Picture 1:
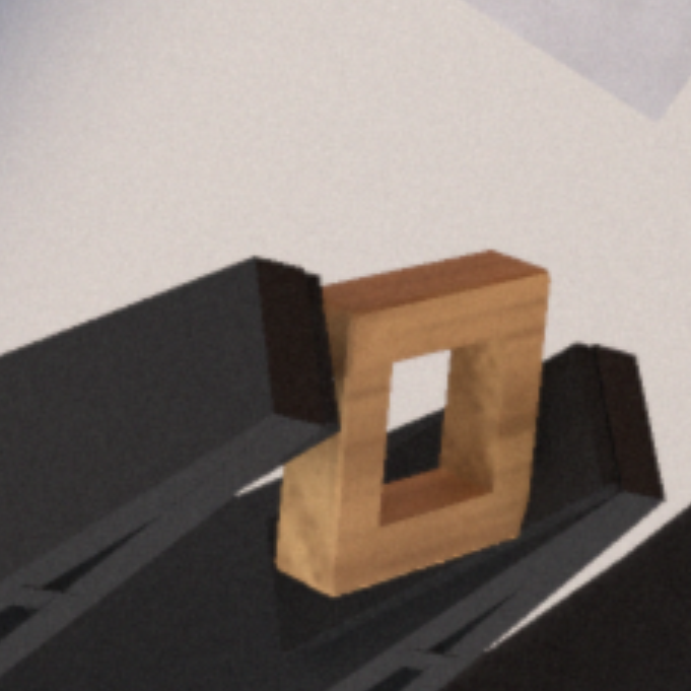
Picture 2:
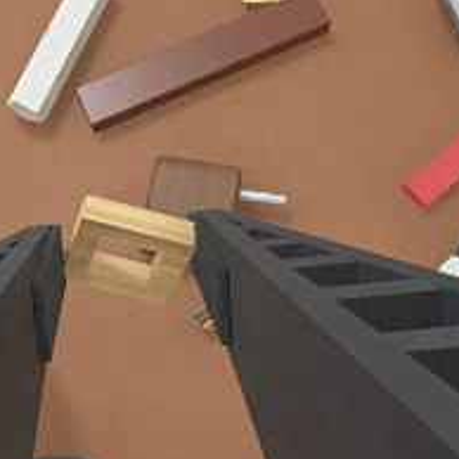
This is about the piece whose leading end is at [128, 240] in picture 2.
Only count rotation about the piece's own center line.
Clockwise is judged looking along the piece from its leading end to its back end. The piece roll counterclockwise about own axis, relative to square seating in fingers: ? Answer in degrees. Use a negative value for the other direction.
18
